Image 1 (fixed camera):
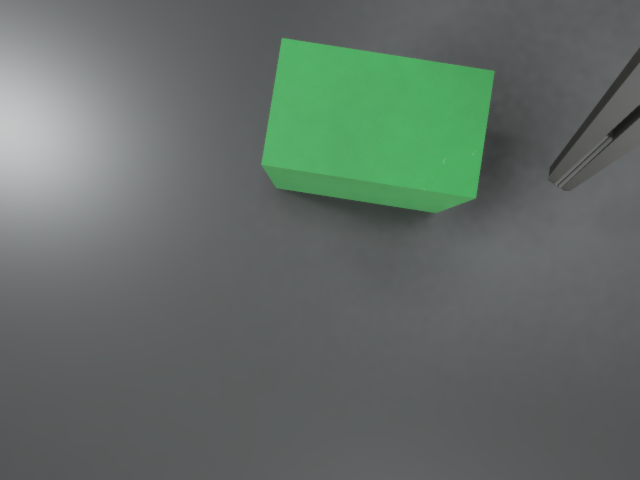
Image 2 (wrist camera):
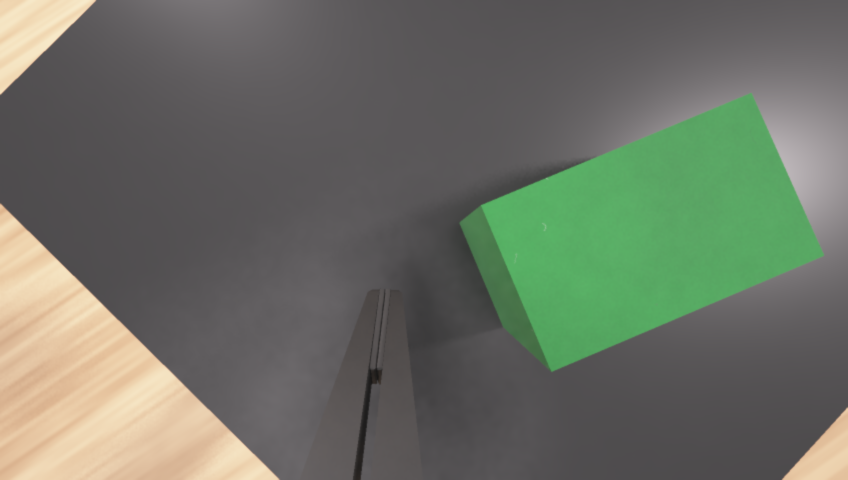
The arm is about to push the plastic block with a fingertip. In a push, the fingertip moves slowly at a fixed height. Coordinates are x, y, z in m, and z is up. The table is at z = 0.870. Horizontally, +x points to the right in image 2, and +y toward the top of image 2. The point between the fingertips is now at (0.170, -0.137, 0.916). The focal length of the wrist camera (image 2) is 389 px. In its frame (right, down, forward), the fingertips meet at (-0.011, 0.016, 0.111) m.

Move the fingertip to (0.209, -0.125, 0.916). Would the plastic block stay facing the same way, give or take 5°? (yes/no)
yes

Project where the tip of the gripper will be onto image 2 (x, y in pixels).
(521, 256)

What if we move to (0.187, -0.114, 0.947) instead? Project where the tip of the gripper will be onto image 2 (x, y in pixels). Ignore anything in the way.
(452, 204)

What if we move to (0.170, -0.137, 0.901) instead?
(390, 291)

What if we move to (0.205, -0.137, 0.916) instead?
(508, 296)

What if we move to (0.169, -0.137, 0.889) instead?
(389, 288)

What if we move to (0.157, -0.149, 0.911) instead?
(341, 335)

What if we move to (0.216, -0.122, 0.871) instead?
(511, 246)

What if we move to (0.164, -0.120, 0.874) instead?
(380, 240)

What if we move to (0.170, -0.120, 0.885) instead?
(393, 241)
